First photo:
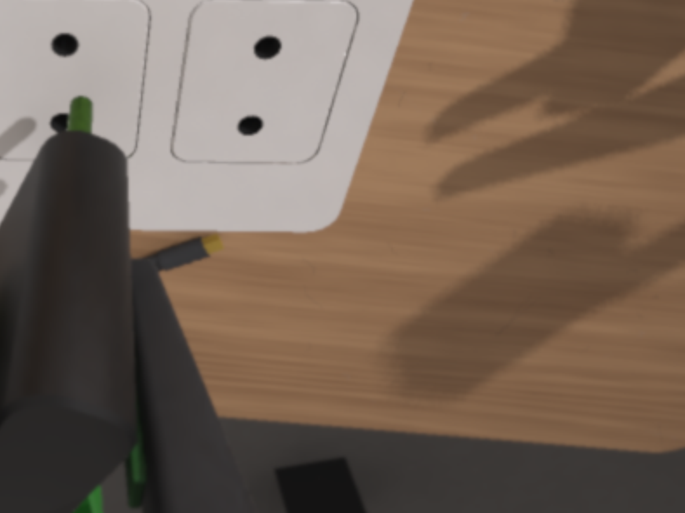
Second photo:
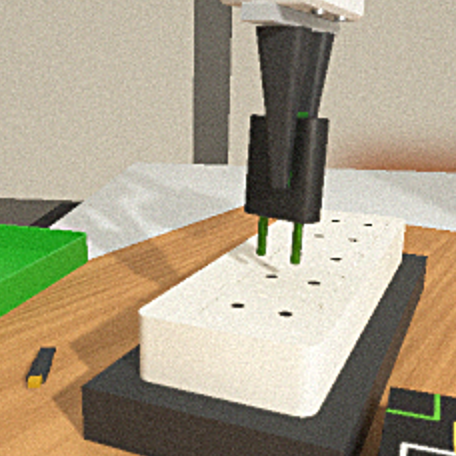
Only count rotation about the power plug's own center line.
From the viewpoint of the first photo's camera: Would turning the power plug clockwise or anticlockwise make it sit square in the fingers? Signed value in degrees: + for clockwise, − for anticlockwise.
-22

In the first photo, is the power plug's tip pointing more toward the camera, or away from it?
Away
